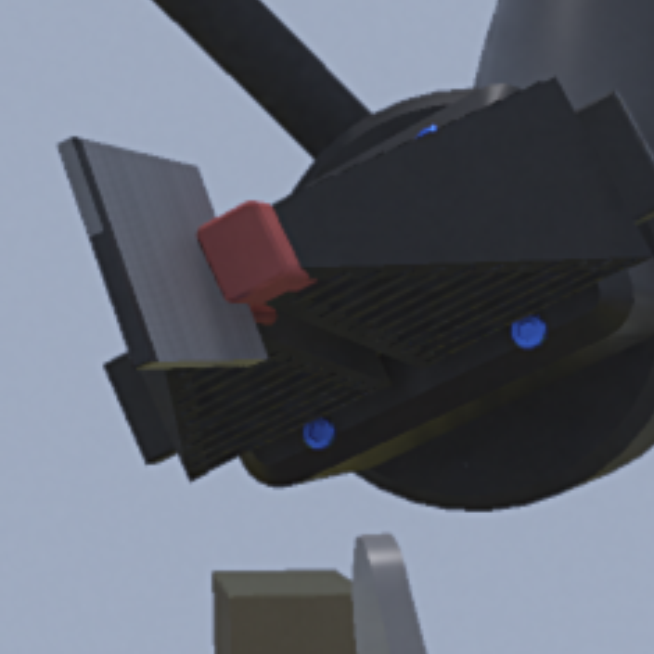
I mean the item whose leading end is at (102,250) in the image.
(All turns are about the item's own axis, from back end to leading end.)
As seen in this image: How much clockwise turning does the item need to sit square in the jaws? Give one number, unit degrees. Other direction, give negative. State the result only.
-5

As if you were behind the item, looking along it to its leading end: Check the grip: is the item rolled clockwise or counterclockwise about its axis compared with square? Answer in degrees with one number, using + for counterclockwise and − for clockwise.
5

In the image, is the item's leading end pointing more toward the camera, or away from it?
Toward
